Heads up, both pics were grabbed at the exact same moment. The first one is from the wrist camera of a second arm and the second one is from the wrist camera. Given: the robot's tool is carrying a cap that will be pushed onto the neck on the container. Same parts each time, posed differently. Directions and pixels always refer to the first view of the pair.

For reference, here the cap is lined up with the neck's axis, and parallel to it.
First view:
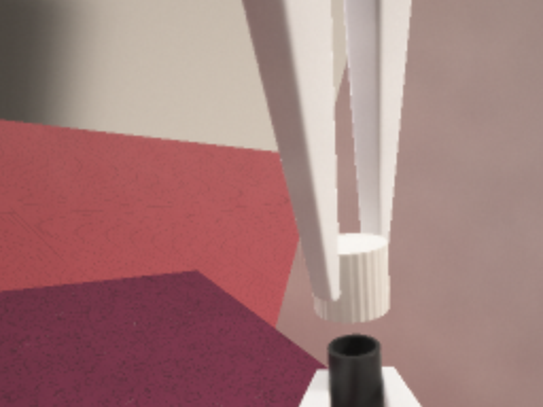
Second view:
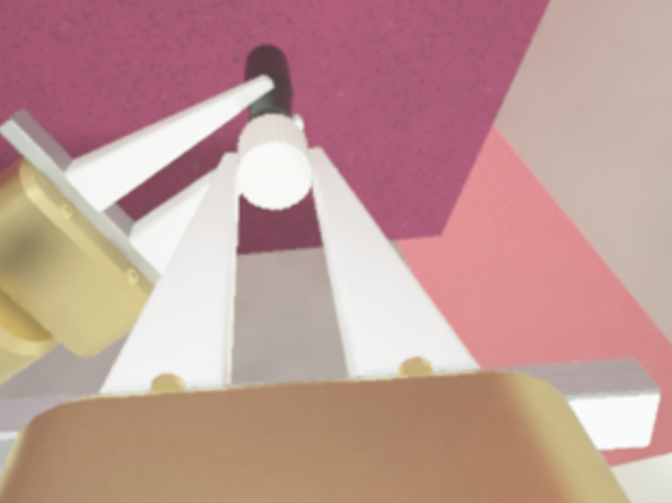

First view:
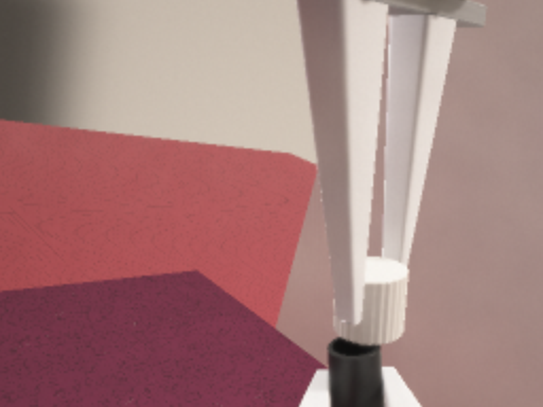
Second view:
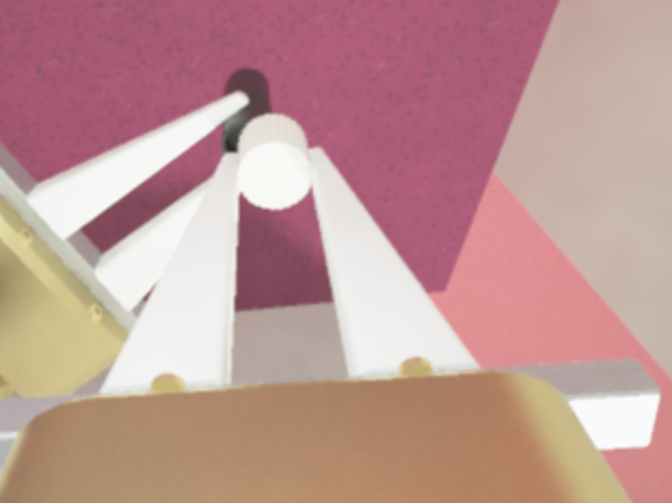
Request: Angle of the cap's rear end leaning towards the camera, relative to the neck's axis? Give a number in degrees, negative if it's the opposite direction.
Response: +3
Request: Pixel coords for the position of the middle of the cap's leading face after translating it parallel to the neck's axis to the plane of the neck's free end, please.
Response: (368, 333)
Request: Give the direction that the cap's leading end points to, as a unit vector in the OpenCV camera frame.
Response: [-0.02, 0.94, 0.35]

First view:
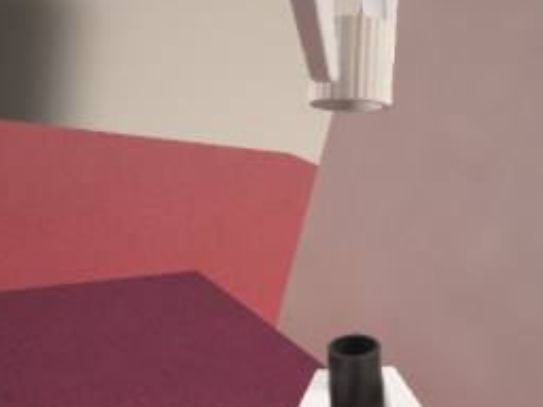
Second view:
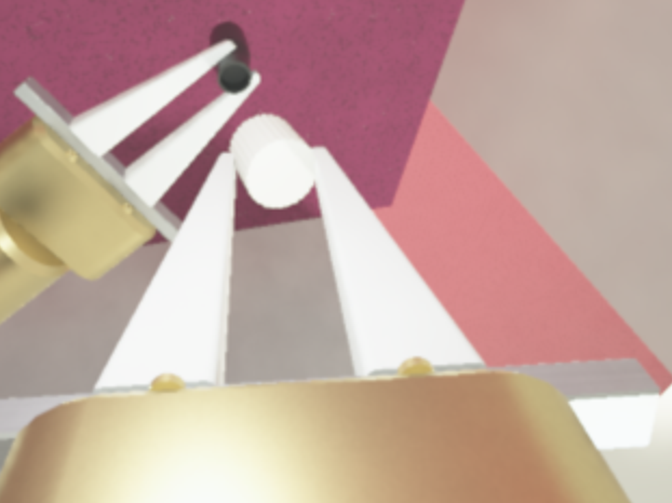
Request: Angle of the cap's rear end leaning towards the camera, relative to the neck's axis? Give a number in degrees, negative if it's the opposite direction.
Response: -10
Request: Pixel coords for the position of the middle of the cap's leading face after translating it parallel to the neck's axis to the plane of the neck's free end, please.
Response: (361, 338)
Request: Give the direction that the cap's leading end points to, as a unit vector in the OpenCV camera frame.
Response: [-0.04, 0.99, 0.12]

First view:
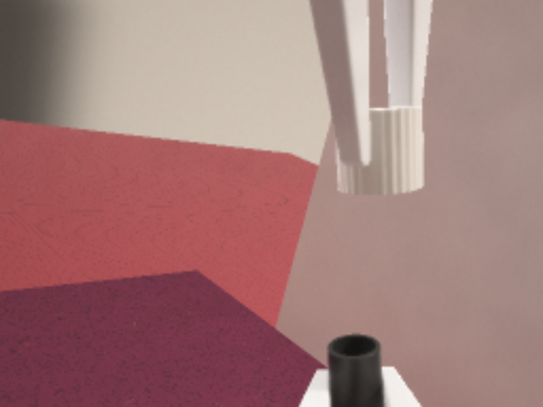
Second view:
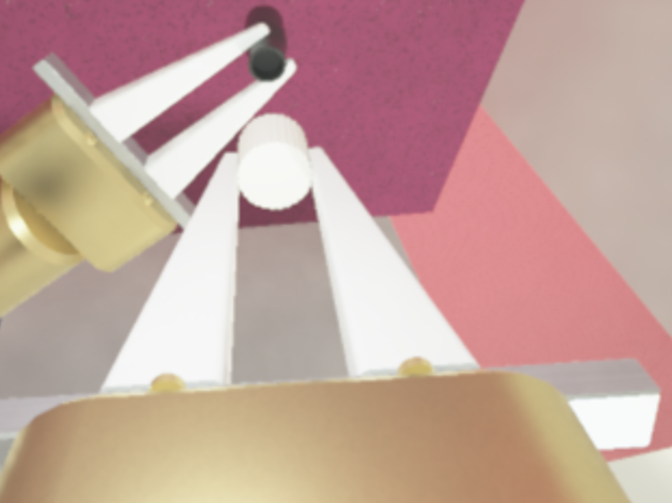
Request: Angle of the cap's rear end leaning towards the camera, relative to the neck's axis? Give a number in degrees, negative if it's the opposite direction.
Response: 0
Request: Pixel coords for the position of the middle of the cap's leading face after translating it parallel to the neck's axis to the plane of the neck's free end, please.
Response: (386, 353)
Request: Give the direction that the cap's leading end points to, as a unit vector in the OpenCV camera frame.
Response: [0.06, 0.96, 0.29]

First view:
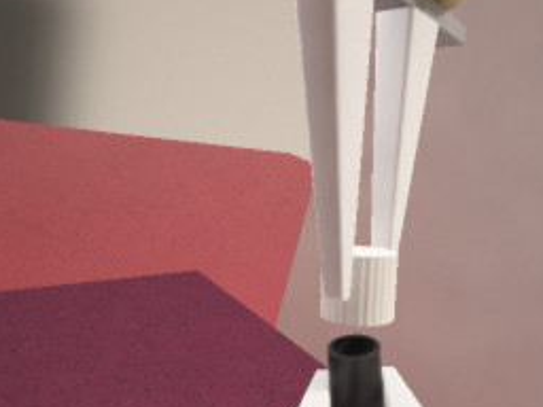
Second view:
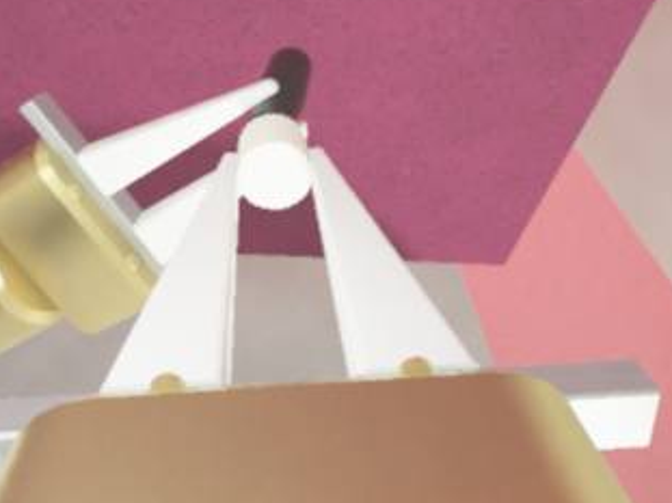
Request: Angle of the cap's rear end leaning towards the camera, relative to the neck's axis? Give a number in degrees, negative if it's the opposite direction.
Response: -9
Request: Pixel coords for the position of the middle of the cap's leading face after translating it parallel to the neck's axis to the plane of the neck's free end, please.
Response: (358, 342)
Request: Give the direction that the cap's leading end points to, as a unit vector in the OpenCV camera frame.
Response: [-0.04, 0.99, 0.15]
